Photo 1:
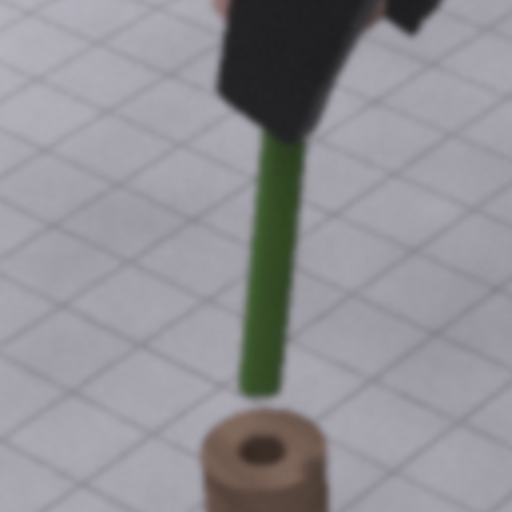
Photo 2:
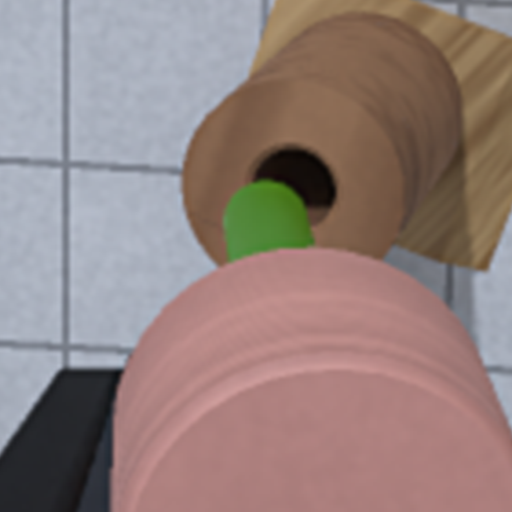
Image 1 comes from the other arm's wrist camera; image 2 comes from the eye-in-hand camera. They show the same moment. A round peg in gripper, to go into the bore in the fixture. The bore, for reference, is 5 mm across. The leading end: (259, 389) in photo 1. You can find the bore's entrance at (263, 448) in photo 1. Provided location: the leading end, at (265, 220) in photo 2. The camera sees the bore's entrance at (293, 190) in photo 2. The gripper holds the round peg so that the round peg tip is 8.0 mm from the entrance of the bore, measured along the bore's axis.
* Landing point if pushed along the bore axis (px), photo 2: (292, 190)
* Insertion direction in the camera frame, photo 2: [0.00, -0.29, 0.96]
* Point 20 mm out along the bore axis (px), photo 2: (221, 271)
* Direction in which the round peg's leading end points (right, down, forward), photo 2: [-0.24, -0.29, 0.93]
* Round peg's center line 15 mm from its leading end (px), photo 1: (272, 257)
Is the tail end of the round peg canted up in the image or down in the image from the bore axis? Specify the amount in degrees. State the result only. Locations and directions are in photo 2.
0°
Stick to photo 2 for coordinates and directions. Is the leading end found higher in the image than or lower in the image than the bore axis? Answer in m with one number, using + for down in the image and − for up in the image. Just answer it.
0.000
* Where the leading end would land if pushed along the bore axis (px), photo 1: (263, 448)
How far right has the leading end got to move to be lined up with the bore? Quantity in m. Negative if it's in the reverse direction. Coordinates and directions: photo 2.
0.000
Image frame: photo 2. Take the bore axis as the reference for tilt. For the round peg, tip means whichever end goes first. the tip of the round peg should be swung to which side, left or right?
right
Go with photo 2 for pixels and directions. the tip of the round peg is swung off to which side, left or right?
left
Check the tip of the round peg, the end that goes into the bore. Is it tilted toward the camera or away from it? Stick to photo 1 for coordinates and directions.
Toward the camera
